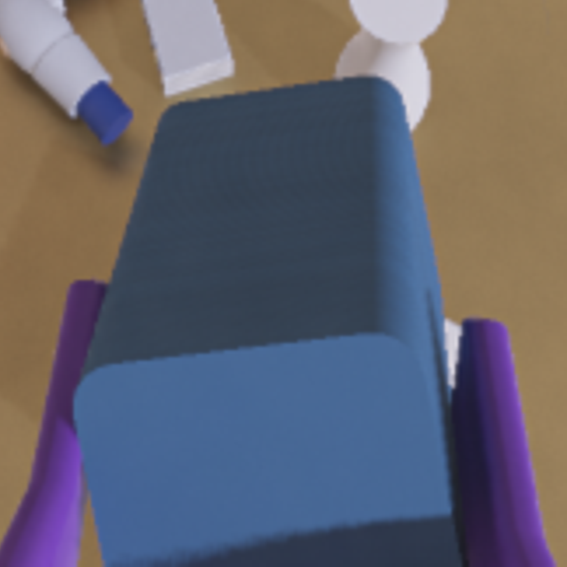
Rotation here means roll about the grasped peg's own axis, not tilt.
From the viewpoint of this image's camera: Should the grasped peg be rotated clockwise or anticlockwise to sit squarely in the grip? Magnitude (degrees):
clockwise, 15°
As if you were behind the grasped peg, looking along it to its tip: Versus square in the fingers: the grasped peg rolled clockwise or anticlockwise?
anticlockwise
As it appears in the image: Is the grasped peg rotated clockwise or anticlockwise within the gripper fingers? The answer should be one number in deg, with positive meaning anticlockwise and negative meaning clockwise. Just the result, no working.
15
